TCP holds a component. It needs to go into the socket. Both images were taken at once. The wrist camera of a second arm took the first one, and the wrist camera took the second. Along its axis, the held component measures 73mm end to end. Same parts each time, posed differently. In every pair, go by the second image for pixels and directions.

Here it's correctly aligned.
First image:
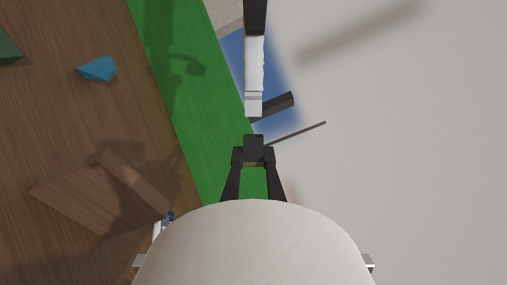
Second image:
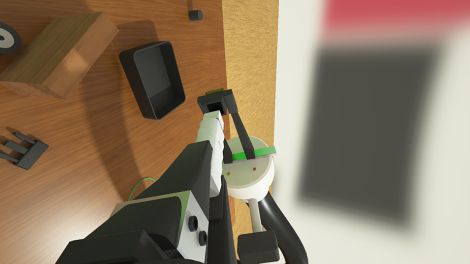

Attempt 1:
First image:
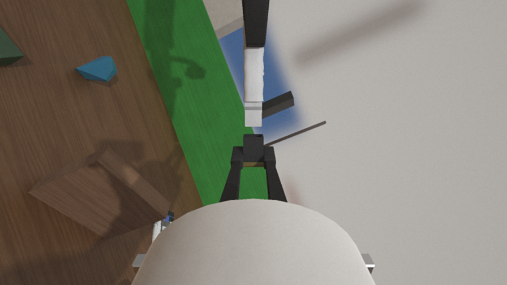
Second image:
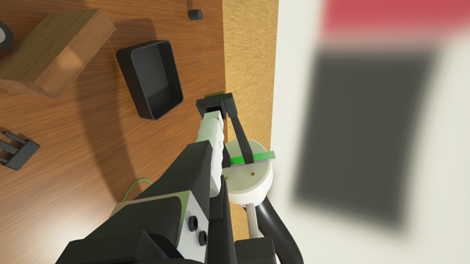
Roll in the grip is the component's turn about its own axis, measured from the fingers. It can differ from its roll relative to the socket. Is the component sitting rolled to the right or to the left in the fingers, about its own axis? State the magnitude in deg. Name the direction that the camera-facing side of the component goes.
Right, 1 deg
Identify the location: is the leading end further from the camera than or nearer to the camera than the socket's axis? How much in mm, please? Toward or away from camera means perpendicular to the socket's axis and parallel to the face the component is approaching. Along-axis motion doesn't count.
Further, 0.1 mm
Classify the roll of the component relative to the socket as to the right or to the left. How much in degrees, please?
0 deg
